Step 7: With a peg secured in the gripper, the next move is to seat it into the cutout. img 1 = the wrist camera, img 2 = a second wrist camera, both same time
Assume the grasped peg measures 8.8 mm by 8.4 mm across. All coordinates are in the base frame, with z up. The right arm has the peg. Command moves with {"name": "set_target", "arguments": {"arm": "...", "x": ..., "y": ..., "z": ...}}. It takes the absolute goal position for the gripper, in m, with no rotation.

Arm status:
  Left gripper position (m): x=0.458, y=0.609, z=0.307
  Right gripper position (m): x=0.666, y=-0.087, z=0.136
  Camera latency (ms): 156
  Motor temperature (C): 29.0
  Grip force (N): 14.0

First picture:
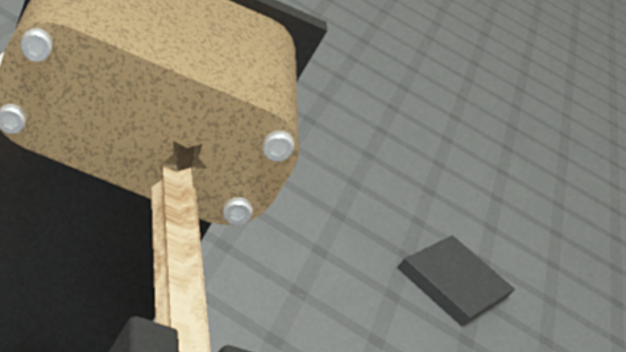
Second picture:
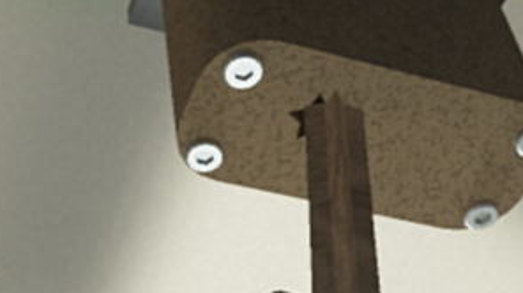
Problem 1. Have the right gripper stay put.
{"name": "set_target", "arguments": {"arm": "right", "x": 0.666, "y": -0.087, "z": 0.136}}
